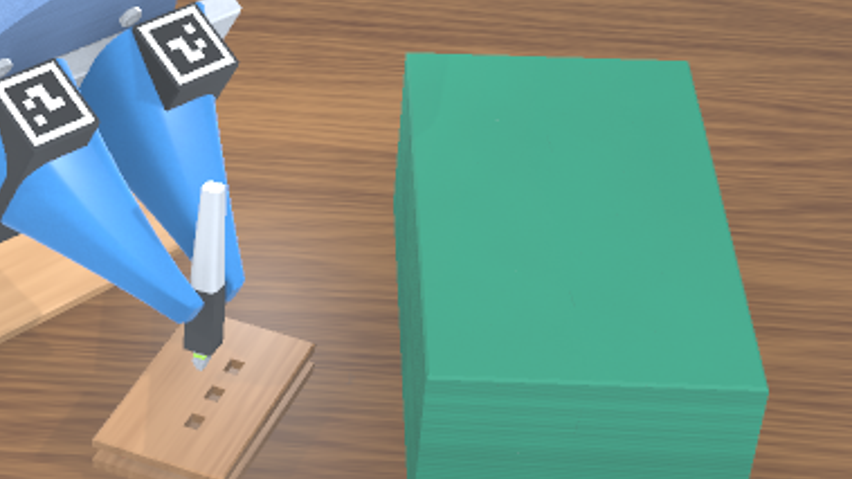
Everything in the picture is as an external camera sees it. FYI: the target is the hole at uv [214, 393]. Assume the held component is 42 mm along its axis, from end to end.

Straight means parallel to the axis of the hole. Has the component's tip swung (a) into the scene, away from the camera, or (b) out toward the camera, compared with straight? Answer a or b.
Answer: b

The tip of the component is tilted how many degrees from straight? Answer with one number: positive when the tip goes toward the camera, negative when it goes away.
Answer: +7°

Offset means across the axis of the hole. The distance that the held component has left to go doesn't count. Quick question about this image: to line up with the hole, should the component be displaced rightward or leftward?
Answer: It should be displaced rightward.

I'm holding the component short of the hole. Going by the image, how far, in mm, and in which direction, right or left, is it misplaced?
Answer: 2.8 mm, left

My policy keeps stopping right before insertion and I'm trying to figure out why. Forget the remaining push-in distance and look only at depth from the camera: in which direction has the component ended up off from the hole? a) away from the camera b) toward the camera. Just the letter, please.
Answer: a

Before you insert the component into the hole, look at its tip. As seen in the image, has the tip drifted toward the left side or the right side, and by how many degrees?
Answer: The left side, 2 degrees

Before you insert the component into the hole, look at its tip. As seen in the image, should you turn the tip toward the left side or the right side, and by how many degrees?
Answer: The right side, 2 degrees
